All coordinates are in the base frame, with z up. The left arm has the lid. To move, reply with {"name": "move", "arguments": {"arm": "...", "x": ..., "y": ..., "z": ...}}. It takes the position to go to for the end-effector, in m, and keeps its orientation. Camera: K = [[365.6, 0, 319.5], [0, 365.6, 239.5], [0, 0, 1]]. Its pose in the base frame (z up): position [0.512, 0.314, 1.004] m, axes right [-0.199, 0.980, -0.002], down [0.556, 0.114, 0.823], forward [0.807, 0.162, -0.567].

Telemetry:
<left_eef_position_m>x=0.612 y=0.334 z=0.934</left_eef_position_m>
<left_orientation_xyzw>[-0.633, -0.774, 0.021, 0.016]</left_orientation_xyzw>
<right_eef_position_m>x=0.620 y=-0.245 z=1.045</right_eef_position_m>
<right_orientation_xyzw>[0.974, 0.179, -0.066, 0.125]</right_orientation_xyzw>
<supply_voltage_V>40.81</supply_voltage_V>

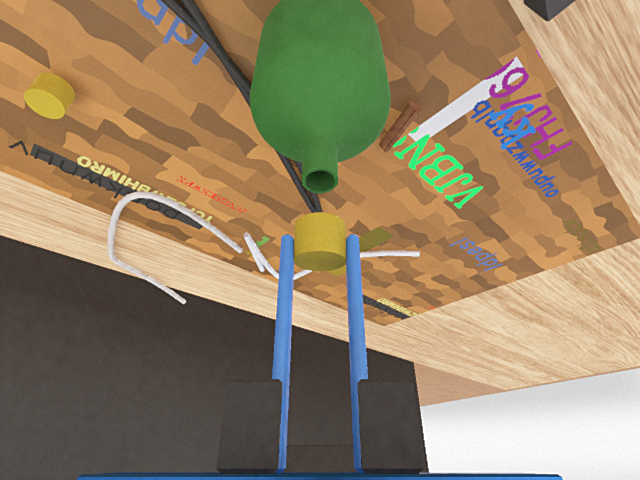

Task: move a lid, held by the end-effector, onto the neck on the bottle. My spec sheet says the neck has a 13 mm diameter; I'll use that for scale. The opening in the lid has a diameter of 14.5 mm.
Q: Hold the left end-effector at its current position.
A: {"name": "move", "arguments": {"arm": "left", "x": 0.612, "y": 0.334, "z": 0.934}}
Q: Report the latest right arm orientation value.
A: [0.974, 0.179, -0.066, 0.125]
